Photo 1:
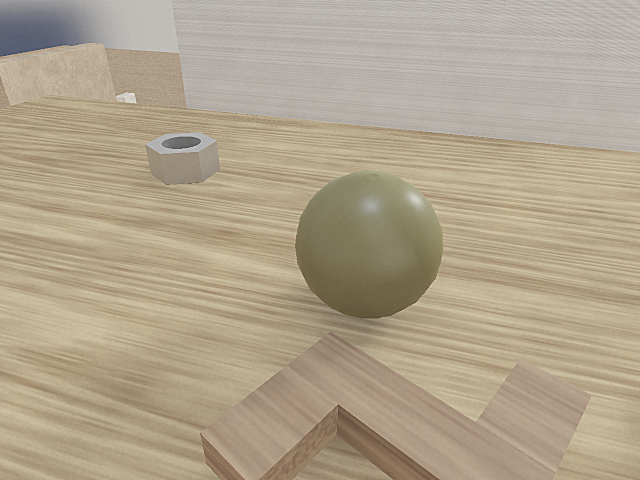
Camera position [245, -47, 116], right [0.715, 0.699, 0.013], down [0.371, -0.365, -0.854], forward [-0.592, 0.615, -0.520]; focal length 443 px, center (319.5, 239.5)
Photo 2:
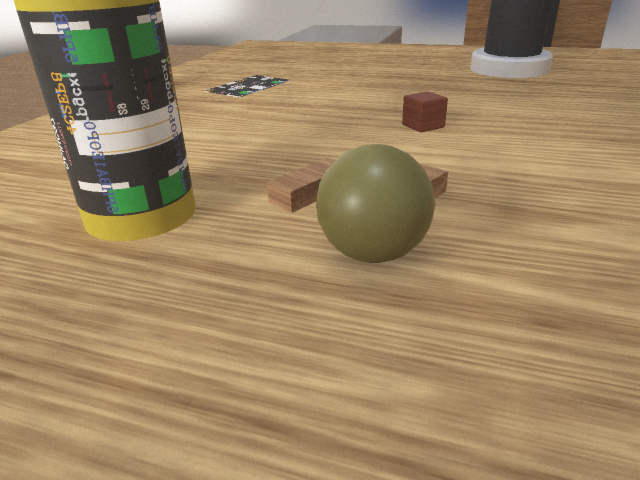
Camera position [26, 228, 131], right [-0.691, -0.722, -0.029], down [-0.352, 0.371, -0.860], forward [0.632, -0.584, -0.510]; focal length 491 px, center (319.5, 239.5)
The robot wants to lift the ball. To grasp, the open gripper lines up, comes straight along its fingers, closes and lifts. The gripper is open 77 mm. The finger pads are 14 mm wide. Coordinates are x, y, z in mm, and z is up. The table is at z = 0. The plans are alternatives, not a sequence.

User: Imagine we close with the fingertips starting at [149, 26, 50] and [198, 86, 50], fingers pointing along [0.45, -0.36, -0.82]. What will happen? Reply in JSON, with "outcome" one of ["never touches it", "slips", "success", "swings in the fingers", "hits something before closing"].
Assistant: {"outcome": "slips"}

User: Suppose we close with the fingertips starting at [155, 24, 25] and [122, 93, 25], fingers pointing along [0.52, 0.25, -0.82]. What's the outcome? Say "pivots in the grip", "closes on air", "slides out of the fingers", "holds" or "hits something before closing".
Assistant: slides out of the fingers

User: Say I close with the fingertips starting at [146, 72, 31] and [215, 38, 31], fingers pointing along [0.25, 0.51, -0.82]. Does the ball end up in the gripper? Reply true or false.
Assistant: false

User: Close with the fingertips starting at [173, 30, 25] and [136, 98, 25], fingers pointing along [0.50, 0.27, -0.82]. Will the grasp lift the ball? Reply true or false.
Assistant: true

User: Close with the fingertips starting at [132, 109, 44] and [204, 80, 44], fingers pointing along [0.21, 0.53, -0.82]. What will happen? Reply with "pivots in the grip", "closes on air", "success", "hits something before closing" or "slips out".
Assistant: slips out

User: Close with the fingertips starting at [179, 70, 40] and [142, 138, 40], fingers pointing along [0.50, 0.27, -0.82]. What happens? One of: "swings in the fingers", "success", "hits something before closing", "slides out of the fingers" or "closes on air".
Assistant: hits something before closing

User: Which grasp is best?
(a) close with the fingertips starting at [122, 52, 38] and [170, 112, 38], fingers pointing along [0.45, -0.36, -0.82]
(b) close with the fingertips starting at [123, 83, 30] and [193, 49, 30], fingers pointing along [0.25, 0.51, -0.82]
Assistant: (b)

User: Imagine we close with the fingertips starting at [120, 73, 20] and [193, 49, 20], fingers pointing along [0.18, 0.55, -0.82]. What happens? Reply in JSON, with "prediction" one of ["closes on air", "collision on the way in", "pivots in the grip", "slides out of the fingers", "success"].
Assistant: {"prediction": "success"}

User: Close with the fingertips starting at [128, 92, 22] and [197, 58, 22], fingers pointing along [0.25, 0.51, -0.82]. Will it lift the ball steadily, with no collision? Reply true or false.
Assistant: true

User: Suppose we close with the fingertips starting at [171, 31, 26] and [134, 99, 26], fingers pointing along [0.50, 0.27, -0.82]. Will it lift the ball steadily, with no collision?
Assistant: Yes
